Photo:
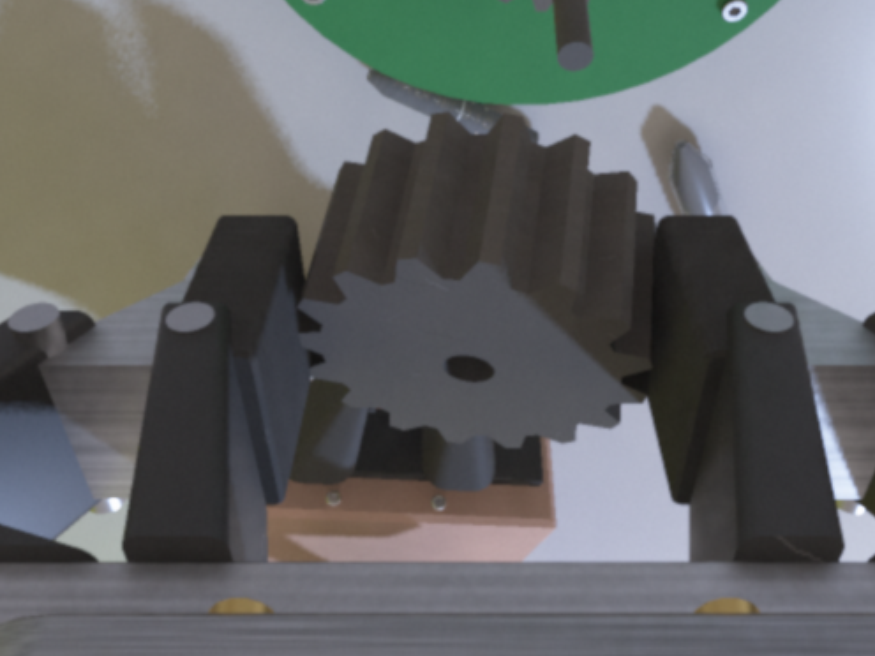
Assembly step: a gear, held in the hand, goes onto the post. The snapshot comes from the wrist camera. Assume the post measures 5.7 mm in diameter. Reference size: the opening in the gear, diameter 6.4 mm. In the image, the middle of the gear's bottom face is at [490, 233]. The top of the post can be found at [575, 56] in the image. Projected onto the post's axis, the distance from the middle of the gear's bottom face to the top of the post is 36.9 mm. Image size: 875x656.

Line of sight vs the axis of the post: 40.4°
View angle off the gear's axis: 51.3°

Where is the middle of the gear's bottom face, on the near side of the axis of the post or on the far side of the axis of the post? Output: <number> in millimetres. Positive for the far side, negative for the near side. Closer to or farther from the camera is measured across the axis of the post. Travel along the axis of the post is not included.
-3.1

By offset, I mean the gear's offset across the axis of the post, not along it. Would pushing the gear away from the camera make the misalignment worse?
No
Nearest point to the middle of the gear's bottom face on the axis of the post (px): [594, 240]
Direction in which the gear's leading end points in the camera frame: [0.14, -0.83, 0.54]
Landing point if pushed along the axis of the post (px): [487, 49]
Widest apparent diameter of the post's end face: 36 px
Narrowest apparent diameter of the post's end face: 28 px

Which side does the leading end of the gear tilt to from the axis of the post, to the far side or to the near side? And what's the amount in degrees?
Far side, 1.0°

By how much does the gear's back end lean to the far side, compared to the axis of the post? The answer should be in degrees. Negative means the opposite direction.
-1.0
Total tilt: 8.2°
